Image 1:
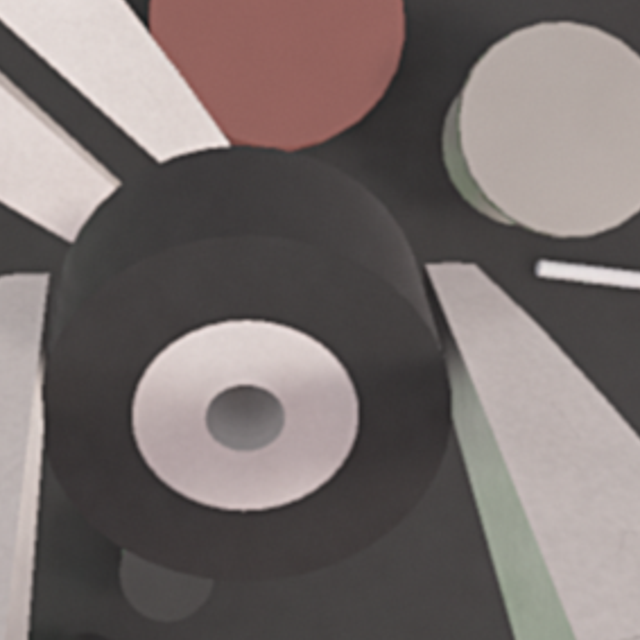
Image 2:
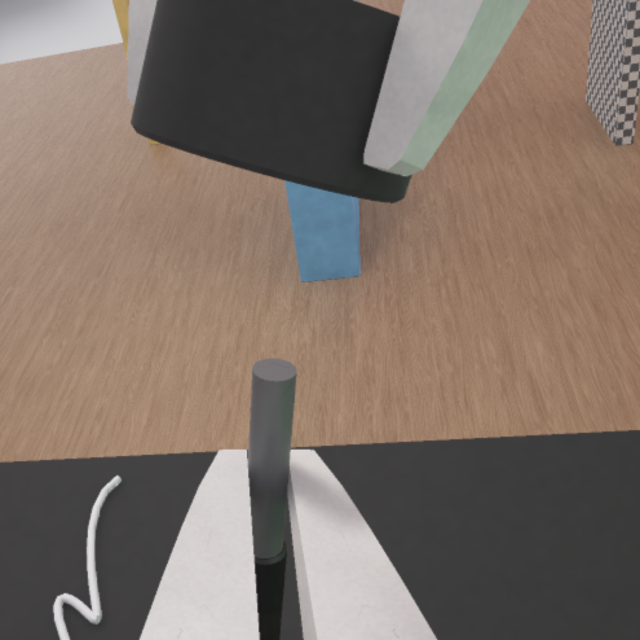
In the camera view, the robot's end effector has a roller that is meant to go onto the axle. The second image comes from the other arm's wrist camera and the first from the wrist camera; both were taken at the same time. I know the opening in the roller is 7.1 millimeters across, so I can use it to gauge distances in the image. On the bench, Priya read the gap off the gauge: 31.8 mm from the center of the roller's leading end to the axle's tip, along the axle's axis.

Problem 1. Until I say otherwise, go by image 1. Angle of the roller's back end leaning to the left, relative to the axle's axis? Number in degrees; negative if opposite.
+1
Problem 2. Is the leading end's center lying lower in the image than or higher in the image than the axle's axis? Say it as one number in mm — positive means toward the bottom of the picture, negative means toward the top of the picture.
-3.2
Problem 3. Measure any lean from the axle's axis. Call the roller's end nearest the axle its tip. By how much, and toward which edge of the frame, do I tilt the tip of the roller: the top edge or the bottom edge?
18° toward the bottom edge
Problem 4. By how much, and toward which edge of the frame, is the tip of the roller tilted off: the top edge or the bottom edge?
18° toward the top edge
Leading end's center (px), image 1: [238, 305]
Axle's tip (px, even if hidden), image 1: [219, 271]
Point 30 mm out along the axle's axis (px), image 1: [229, 332]
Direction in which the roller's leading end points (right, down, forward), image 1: [0.02, -0.38, 0.93]
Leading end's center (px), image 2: [266, 165]
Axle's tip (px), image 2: [274, 369]
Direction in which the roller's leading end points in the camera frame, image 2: [-0.25, 0.92, 0.29]
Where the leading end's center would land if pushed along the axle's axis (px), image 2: [255, 374]
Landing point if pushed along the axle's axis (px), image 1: [226, 245]
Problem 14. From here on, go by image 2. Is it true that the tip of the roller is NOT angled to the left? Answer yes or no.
no
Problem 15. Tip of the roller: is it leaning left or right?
Left.
